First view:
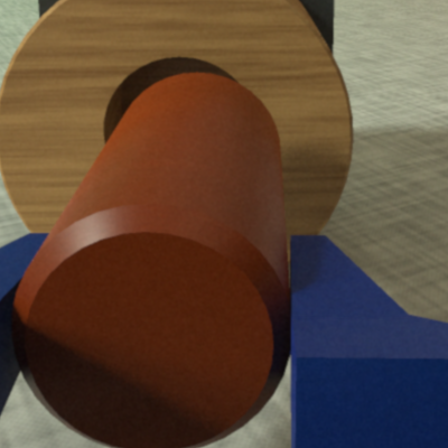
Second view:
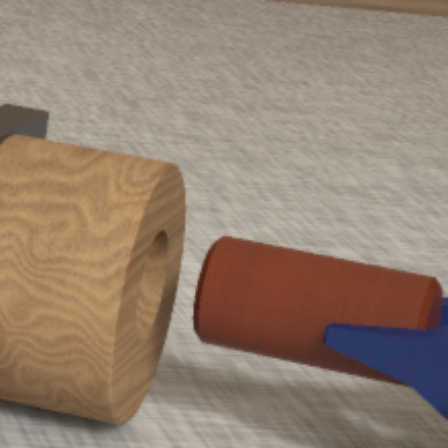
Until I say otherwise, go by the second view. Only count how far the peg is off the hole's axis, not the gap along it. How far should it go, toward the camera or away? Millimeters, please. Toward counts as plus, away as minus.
+3.5 mm
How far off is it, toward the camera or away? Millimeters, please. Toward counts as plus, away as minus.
-3.5 mm
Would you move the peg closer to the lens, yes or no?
Yes
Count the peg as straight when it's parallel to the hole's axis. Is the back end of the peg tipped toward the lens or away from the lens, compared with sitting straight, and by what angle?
Toward the lens, 2°
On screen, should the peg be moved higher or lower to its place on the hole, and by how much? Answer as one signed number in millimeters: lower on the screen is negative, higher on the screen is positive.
-2.1 mm
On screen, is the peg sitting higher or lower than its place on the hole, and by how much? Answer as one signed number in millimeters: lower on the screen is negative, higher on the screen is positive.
+2.1 mm
